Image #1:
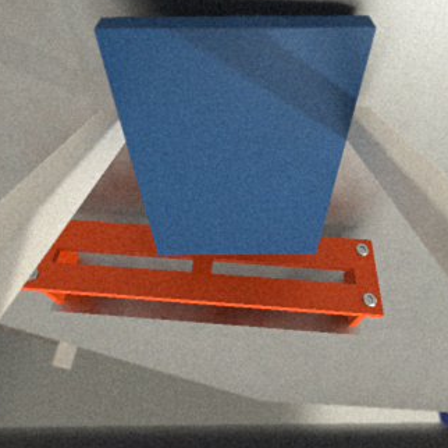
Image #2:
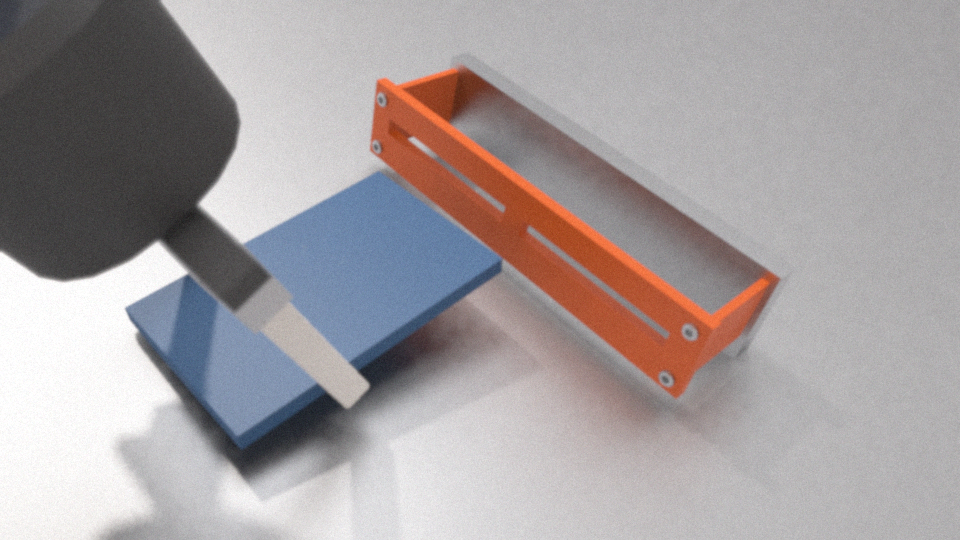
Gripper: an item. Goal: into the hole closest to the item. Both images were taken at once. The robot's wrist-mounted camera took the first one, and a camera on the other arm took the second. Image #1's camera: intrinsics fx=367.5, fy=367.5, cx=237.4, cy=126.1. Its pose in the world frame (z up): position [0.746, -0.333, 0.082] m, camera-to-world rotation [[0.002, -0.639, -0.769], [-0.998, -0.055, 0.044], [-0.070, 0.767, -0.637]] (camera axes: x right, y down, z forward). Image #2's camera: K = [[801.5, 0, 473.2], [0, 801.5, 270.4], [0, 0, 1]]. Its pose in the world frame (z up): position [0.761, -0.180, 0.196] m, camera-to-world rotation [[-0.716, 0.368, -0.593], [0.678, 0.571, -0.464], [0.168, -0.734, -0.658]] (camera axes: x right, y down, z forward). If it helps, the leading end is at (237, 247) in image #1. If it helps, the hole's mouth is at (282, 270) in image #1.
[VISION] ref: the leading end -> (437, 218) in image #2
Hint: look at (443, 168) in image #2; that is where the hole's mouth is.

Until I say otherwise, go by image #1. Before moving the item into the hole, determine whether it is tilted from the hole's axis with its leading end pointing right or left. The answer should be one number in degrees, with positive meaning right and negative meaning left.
2
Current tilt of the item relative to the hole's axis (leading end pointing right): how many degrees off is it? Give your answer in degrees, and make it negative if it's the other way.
2
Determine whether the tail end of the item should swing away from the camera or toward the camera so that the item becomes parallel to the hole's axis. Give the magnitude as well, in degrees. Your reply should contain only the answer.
toward, 8°
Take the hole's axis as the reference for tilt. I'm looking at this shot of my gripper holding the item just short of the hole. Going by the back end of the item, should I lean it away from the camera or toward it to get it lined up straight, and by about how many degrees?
Toward the camera, 8°
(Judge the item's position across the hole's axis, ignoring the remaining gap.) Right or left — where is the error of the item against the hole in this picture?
Left
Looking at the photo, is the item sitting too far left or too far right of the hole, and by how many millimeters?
Too far left, 20.8 mm
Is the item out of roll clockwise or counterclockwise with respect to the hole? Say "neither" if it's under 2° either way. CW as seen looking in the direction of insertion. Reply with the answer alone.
counterclockwise
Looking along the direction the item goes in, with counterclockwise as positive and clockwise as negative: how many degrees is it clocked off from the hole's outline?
5°
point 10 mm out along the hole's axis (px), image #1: (284, 263)
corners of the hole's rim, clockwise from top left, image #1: (212, 258), (354, 268), (356, 284), (210, 273)
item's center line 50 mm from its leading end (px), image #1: (236, 166)
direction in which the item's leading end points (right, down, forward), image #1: [0.00, 0.75, 0.67]
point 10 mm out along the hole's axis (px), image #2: (423, 176)
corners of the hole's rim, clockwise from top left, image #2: (389, 118), (505, 207), (501, 222), (388, 133)
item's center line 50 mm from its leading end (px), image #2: (320, 289)
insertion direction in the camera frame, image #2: [0.72, -0.37, 0.59]
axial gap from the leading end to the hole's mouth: 21.2 mm
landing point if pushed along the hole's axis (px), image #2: (480, 199)
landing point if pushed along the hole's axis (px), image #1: (237, 265)
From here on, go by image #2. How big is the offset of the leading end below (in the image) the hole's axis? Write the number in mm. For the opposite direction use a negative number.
15.9
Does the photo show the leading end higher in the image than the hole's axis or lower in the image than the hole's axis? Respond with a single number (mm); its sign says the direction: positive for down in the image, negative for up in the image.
15.9
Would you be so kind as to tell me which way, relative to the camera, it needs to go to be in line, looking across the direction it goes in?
Away from the camera
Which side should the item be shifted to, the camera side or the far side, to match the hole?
The far side, 13.5 mm.
